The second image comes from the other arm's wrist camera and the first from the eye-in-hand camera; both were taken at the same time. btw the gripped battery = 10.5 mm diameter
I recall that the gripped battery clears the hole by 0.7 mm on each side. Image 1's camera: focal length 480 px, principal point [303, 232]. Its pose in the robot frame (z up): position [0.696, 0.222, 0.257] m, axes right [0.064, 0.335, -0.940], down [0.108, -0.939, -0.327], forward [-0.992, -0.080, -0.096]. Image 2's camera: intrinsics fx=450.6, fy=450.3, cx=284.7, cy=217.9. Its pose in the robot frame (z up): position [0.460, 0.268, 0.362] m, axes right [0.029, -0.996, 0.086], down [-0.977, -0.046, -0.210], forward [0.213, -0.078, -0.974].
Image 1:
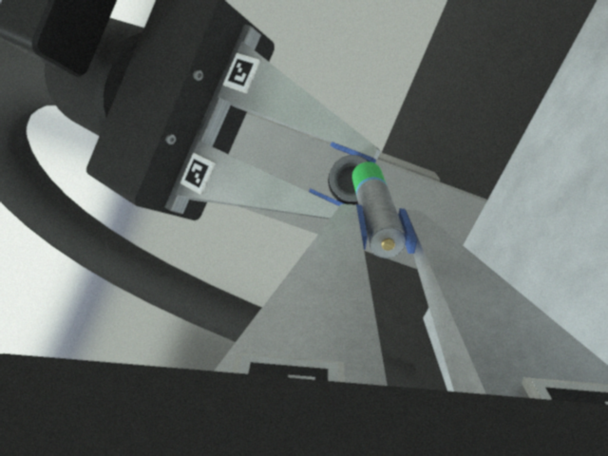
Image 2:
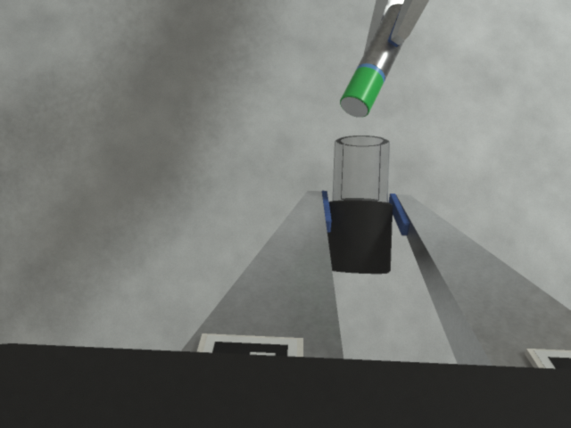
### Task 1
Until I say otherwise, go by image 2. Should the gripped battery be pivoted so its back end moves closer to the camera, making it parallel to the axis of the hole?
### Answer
Yes
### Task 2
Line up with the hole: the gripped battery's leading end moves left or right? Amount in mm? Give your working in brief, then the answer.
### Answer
Tip at [354, 107], hole at [362, 141]
Gap along the axis ≈ 12.2 mm
Pushed straight in, it lands at [352, 144]
Its miss has a component of 9.2 px left
Scale that way ≈ 3.14 px/mm
Offset = 9.2 / 3.14 = 2.9 mm
Answer: 2.9 mm right
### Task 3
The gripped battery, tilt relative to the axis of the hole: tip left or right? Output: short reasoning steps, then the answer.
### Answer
Tip at [354, 107]
30 mm back along its center line: [386, 42]
If it were straight, that would be at [357, 18]
The difference has a component of 31.2 px right
At about 2.98 px/mm, that's 31.2 / 2.98 = 10.5 mm
Its back end leans asin(10.5 / 30) = 20° that way, so its tip points left
Answer: Left
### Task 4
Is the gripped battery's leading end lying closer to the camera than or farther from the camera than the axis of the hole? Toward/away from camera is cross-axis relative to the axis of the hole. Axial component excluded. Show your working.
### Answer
Tip at [354, 107], hole at [362, 141]
Gap along the axis ≈ 12.2 mm
Pushed straight in, it lands at [352, 144]
Its miss has a component of 2.9 px farther from the camera
Scale that way ≈ 0.65 px/mm
Offset = 2.9 / 0.65 = 4.5 mm
Answer: Farther
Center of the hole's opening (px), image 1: [352, 177]
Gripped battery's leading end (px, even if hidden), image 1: [367, 175]
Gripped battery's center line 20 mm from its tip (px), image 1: [375, 201]
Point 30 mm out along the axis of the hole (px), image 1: [351, 171]
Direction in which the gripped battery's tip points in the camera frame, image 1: [-0.02, -0.53, 0.85]
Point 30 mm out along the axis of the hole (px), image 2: [365, 48]
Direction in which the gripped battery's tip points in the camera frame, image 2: [-0.43, 0.84, -0.33]
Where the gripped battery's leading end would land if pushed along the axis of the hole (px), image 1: [366, 177]
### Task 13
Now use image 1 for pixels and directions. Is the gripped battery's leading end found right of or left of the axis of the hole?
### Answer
Right
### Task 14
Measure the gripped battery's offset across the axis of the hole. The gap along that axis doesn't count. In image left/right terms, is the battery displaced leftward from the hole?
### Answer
No
